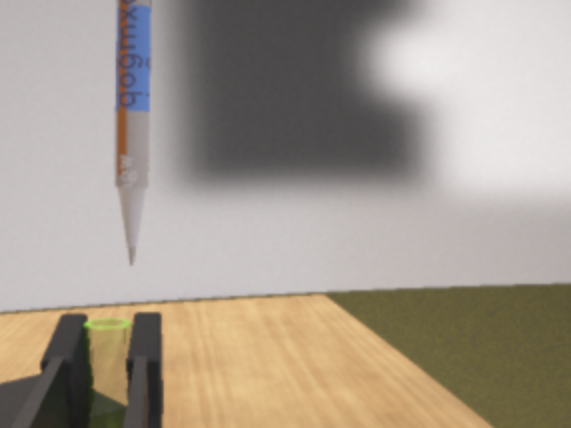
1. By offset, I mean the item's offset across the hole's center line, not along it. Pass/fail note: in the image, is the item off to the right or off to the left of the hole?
Off to the right
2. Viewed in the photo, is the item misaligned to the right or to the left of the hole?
Right
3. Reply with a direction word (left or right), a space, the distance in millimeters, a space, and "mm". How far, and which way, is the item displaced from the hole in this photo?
right 5.9 mm
